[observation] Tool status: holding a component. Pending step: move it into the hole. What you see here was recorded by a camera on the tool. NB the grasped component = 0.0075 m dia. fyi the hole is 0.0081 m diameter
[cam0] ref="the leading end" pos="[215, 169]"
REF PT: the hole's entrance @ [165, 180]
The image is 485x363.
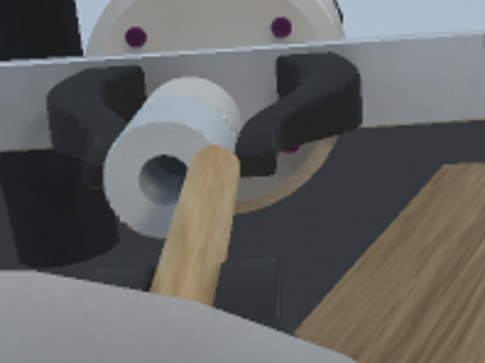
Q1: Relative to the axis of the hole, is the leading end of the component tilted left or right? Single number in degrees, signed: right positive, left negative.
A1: 0

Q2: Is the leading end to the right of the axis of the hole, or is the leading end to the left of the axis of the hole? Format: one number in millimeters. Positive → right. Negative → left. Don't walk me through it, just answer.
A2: +8.3

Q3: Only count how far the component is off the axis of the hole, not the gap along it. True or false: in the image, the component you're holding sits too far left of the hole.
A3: False

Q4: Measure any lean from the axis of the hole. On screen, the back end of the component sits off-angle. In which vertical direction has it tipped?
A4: Down

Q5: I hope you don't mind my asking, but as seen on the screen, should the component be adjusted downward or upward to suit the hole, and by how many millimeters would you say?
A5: Downward, 3.6 mm

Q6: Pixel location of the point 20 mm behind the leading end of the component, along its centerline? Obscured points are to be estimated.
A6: [203, 217]

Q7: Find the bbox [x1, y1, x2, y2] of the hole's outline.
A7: [138, 154, 191, 205]

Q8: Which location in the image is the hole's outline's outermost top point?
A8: [164, 154]

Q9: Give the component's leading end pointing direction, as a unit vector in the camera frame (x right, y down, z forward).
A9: [-0.01, -0.30, 0.95]

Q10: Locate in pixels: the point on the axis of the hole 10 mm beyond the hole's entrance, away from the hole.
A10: [156, 197]

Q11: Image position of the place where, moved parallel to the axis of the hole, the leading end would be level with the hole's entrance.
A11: [218, 157]

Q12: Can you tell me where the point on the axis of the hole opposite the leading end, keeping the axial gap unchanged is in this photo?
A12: [158, 193]
